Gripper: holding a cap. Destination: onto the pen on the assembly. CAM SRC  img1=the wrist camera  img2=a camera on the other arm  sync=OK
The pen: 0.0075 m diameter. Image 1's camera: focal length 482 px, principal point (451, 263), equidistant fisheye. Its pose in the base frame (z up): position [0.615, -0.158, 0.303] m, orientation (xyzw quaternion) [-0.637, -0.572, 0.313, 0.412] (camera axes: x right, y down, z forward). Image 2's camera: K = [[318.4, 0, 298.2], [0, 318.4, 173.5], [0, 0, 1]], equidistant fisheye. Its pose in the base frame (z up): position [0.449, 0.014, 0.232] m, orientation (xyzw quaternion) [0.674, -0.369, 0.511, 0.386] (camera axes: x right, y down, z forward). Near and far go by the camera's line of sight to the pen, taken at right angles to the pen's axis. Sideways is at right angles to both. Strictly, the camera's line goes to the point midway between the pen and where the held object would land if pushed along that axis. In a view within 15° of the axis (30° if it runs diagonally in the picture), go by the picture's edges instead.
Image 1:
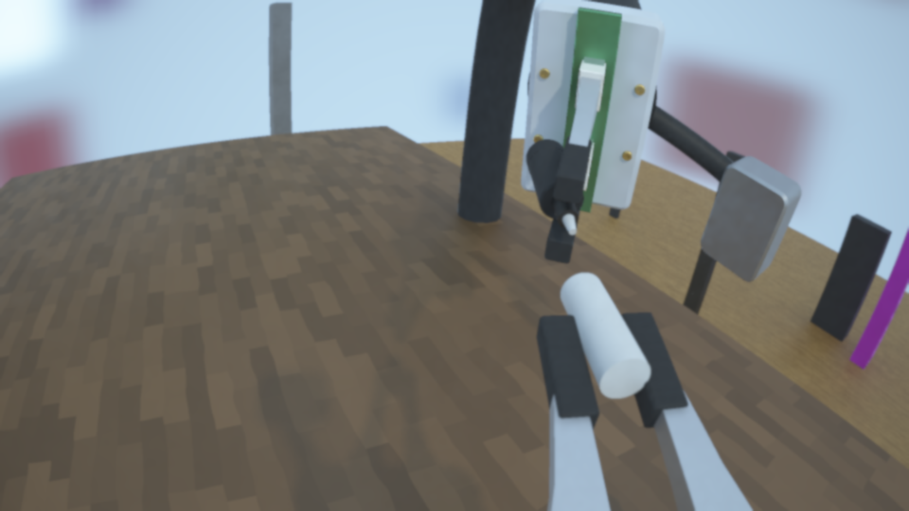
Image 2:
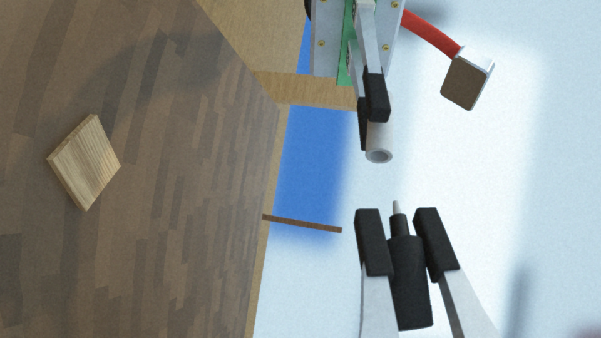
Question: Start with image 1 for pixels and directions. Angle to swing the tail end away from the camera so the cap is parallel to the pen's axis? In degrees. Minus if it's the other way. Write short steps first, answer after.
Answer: If it were straight, the cap would be seen about 46° from end-on
It's seen about 38° from end-on
Its tail end leans 46 - 38 = 8° toward the camera, so its leading end points away from the camera
Final answer: 8

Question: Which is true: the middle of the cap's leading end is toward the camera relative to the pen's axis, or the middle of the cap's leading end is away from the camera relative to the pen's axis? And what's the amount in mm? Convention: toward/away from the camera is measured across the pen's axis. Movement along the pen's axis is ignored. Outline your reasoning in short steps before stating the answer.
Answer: Image 1: leading end at (580, 290), pen at (572, 231)
Image 2: leading end at (378, 156), pen at (395, 201)
Let g be the gap along the axis, d the offset away from image 1's camera, and s the offset to the right in image 1
s ≈ -2.9 mm
In image 1 it looks 15.6 mm out along the axis: 0.63 g + 0.77 d + 0.01 s = 15.6
In image 2 it looks 19.6 mm out along the axis: 0.9 g + 0.3 d + 0.32 s = 19.6
Solving: g = 22.1 mm, d = 2.2 mm
Final answer: 2.2 mm away

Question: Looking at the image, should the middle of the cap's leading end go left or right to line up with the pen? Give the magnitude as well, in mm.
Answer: 2.9 mm right
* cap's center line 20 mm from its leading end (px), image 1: (604, 337)
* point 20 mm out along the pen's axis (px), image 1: (587, 276)
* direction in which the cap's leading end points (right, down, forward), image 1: [-0.07, -0.50, 0.87]
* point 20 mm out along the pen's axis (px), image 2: (387, 158)
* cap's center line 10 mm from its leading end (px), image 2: (379, 137)
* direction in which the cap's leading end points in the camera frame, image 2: [-0.18, 0.86, -0.48]
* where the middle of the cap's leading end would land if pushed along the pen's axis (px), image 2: (386, 203)
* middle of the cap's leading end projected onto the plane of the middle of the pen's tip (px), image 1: (565, 240)
